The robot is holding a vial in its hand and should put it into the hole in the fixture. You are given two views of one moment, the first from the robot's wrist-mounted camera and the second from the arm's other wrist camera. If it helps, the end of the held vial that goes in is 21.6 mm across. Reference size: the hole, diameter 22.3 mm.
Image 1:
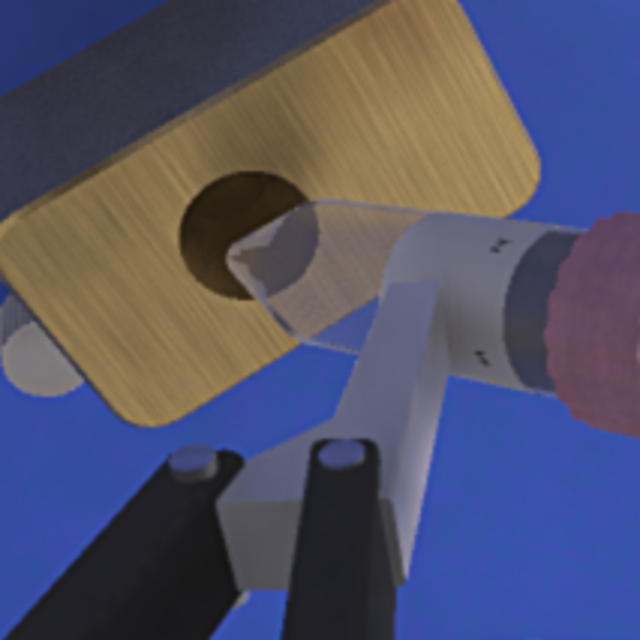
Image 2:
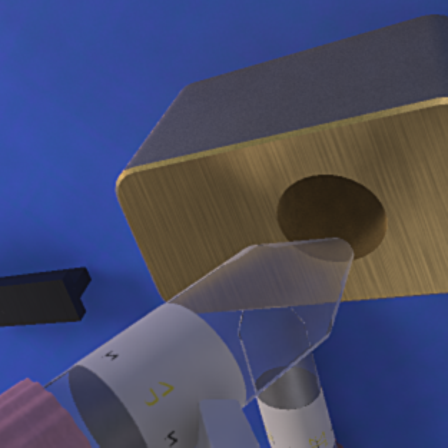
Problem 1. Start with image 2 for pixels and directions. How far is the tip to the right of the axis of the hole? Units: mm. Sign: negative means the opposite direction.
+2.9
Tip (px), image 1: (241, 258)
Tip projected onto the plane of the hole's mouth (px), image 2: (344, 224)
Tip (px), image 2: (341, 249)
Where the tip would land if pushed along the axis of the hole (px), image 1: (230, 234)
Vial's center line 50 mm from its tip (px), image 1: (475, 297)
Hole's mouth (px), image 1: (250, 236)
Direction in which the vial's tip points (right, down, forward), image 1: [-0.79, -0.14, 0.59]
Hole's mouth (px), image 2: (329, 219)
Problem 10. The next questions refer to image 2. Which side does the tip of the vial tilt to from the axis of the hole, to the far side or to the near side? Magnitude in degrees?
Near side, 8°
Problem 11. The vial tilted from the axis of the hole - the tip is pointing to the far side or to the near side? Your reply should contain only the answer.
Near side
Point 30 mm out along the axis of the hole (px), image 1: (286, 309)
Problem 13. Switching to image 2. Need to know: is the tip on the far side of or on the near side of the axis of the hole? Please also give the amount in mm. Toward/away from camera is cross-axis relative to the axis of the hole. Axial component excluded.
Far side, 0.9 mm
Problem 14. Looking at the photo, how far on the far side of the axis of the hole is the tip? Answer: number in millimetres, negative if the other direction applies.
+0.9
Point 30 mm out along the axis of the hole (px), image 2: (319, 297)
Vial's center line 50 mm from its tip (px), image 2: (171, 376)
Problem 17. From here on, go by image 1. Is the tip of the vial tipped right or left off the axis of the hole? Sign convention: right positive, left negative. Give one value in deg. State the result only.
-31
